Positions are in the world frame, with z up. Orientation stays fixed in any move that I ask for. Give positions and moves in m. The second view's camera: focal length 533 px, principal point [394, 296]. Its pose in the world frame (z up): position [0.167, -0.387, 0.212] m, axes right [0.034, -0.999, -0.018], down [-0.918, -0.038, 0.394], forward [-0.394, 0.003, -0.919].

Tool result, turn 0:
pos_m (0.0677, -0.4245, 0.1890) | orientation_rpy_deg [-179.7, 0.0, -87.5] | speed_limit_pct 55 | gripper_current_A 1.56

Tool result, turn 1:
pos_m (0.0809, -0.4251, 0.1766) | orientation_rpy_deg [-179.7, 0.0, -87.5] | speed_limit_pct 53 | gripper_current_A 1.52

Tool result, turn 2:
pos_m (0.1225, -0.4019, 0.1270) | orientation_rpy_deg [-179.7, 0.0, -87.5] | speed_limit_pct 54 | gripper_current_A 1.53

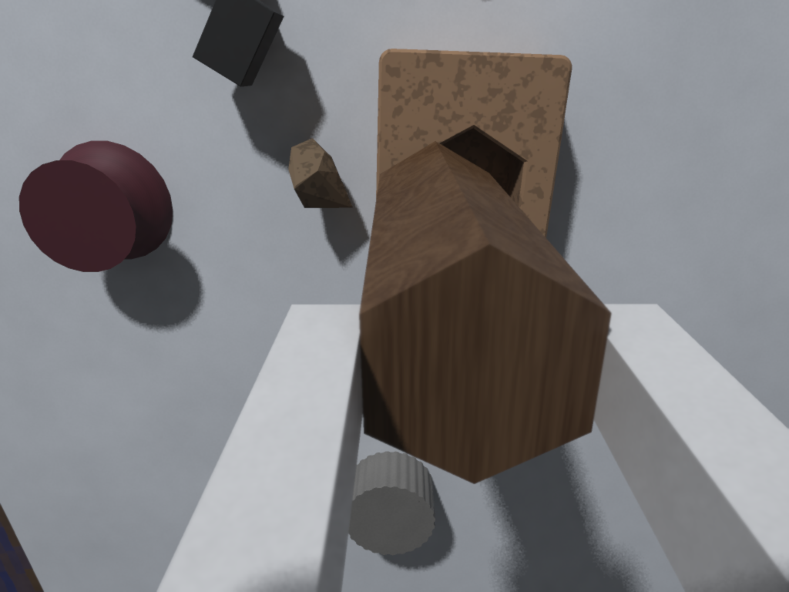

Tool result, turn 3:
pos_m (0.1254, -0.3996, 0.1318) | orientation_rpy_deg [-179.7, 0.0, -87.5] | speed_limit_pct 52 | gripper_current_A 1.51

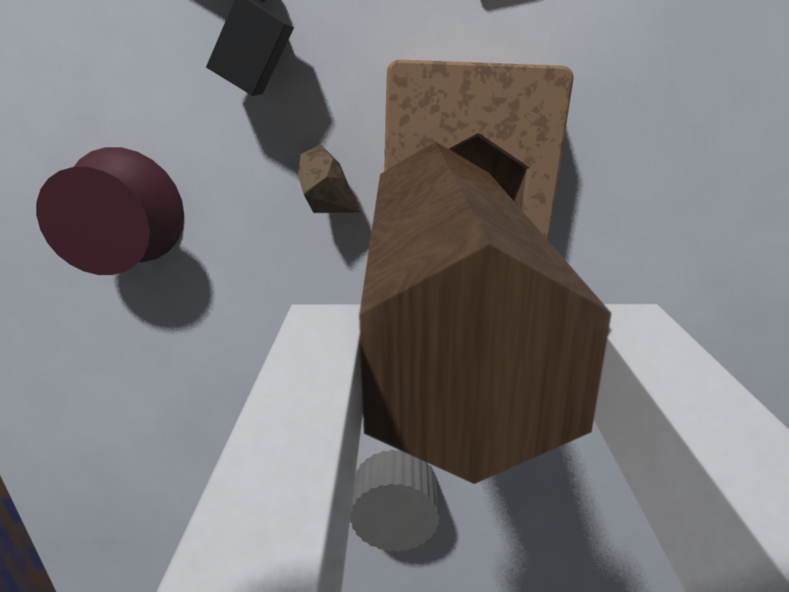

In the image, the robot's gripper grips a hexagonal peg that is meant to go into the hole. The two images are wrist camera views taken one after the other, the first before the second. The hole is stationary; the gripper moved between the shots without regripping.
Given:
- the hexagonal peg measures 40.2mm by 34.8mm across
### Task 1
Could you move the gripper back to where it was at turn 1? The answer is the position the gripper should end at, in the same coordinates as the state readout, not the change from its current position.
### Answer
(0.0809, -0.4251, 0.1766)

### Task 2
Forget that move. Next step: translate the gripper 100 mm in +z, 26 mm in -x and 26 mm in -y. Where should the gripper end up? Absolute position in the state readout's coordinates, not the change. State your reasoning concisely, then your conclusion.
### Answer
Now at (0.1254, -0.3996, 0.1318)
Move by (-0.0260, -0.0260, 0.1000)
x: 0.1254 - 0.0260 = 0.0994
y: -0.3996 - 0.0260 = -0.4256
z: 0.1318 + 0.1000 = 0.2318
Answer: (0.0994, -0.4256, 0.2318)

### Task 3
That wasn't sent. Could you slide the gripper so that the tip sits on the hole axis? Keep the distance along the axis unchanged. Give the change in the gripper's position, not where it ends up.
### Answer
(0.0002, -0.0139, 0.0000)

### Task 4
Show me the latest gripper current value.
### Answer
1.51 A
